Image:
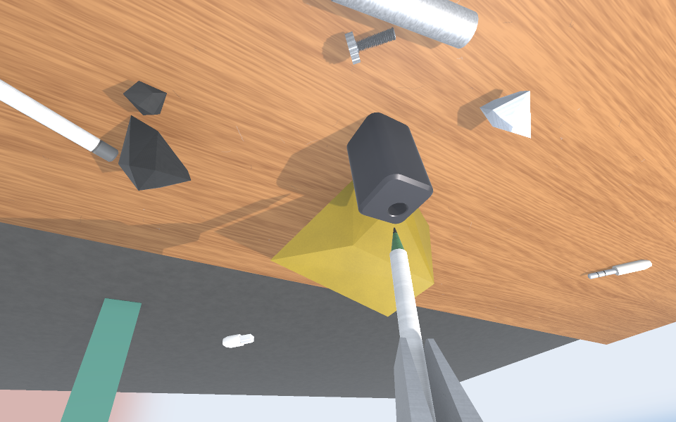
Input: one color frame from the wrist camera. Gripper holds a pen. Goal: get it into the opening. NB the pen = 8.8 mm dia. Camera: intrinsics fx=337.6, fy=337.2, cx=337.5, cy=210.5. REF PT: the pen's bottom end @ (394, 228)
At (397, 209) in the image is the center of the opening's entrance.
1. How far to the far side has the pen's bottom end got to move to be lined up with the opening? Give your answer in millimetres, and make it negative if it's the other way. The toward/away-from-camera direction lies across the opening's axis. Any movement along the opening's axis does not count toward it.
-2.7

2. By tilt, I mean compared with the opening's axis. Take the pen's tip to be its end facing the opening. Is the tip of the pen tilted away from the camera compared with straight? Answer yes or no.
yes

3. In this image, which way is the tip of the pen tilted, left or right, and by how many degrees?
Right, 5 degrees

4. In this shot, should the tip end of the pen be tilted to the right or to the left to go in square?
It should be tilted to the left.
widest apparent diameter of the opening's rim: 20 px
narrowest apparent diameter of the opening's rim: 12 px
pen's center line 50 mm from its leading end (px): (406, 310)
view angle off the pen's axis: 48°
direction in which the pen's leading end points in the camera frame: [0.01, -0.70, 0.71]
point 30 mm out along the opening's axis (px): (410, 255)
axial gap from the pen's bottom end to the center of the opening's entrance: 9.6 mm
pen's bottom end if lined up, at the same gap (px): (401, 223)
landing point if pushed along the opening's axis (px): (390, 214)
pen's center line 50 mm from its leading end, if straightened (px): (417, 314)
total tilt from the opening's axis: 9°
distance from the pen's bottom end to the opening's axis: 5.1 mm
